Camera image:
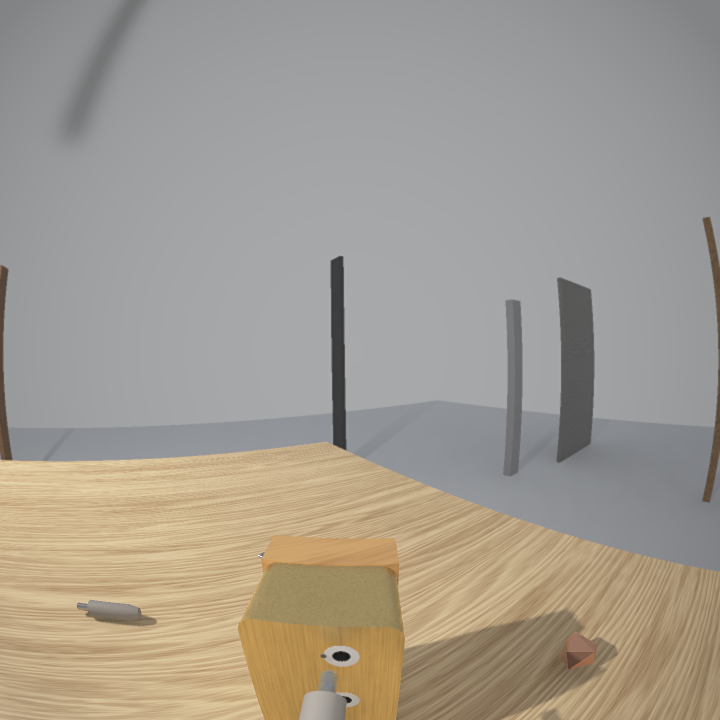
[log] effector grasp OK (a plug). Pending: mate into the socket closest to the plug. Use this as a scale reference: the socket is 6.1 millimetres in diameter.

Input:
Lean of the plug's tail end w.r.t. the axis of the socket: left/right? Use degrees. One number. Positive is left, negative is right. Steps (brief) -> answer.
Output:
Tip at (329, 673)
10 mm back along its center line: (325, 697)
If it were straight, that would be at (326, 696)
The difference has a component of 0.7 px left
At about 3.5 px/mm, that's 0.7 / 3.5 = 0.2 mm
Its tail end leans asin(0.2 / 10) = 1° that way, so its tip points right
=> 1
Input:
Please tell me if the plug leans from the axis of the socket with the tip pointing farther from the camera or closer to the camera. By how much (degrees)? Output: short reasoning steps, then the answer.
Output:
Tip at (329, 673)
10 mm back along its center line: (325, 697)
If it were straight, that would be at (326, 696)
The difference has a component of 1.1 px farther from the camera
At about 1.63 px/mm, that's 1.1 / 1.63 = 0.7 mm
Its tail end leans asin(0.7 / 10) = 4° that way, so its tip points closer to the camera
=> 4 degrees closer
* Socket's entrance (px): (341, 656)
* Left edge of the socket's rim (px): (332, 655)
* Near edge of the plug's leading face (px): (329, 670)
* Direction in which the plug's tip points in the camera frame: [0.07, -0.06, 1.00]
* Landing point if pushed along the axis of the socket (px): (331, 654)
